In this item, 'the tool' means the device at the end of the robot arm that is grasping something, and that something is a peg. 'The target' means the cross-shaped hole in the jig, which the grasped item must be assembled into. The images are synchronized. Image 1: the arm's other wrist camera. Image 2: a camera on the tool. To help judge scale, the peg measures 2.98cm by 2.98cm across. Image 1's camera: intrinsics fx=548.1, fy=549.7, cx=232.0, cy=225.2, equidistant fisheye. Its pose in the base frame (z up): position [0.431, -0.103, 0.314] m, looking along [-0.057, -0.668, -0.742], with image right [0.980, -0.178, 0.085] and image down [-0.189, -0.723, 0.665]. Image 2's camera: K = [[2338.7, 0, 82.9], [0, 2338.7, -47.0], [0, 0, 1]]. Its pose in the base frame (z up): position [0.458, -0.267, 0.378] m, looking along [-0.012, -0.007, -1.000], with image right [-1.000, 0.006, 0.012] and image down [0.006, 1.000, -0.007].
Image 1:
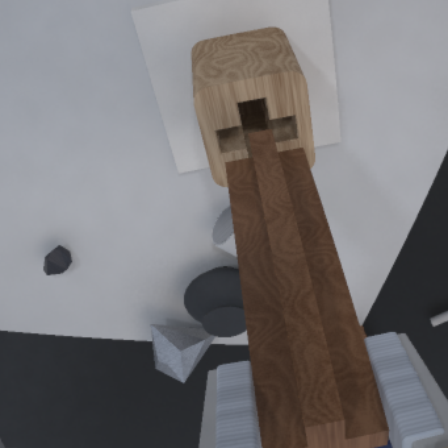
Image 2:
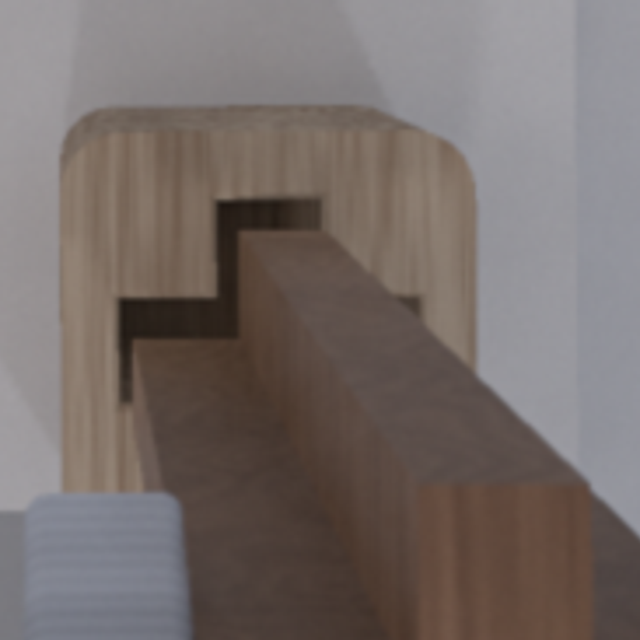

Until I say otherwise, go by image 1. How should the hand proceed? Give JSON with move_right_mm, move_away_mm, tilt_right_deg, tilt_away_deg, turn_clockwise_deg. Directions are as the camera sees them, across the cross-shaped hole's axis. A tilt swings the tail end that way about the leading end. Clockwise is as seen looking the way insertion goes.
{"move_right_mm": -0.4, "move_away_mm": -0.2, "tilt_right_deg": 0, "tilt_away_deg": 0, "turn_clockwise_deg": 0}
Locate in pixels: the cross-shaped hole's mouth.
[258, 135]
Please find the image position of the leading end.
[265, 163]
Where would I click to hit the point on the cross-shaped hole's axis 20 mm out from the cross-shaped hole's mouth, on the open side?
[264, 163]
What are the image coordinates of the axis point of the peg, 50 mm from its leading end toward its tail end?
[286, 258]
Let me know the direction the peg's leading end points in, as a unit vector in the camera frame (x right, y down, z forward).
[-0.09, -0.67, 0.74]
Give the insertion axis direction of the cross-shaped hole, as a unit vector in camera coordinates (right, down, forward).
[-0.08, -0.67, 0.74]
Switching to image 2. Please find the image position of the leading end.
[284, 382]
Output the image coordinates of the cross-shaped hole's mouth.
[270, 350]
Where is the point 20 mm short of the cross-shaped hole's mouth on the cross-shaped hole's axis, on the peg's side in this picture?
[288, 383]
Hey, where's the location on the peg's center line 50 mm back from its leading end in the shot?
[346, 495]
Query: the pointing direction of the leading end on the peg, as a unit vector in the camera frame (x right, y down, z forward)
[-0.01, 0.01, 1.00]
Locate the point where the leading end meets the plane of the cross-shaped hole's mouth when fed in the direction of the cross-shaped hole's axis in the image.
[265, 349]
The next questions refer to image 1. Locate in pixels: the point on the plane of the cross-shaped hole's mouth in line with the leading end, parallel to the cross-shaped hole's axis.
[259, 135]
